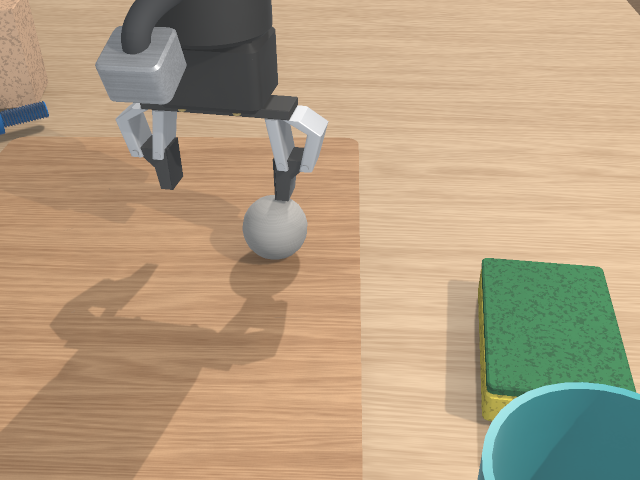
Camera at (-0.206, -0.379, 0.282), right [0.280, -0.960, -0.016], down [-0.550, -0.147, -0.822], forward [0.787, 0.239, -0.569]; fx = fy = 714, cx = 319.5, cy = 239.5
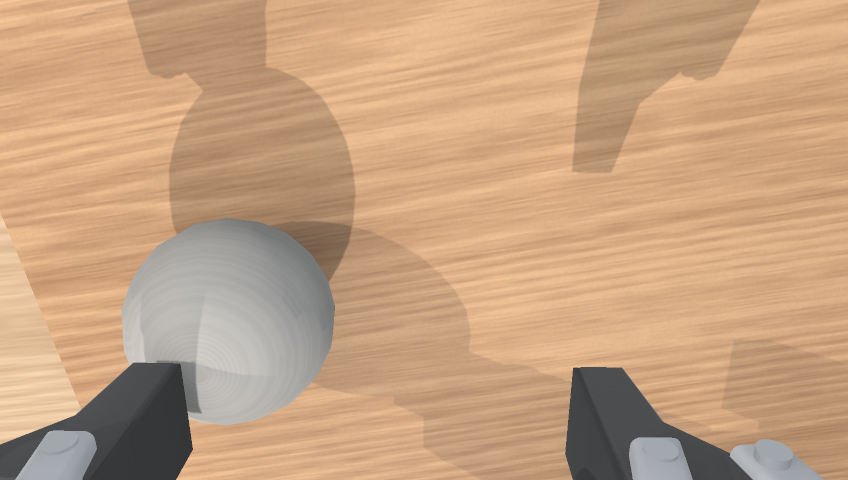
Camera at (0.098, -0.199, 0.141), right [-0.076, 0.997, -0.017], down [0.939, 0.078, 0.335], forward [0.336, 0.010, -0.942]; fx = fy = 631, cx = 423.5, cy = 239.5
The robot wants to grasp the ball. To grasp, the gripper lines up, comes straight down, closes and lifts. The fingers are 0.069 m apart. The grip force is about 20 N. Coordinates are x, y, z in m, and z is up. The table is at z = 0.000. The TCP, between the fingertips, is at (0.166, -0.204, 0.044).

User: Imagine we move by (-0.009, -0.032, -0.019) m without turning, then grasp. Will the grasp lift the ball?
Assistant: Yes.

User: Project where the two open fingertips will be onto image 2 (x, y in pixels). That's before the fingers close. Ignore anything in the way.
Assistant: (61, 303) and (399, 306)

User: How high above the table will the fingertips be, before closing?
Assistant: 0.025 m
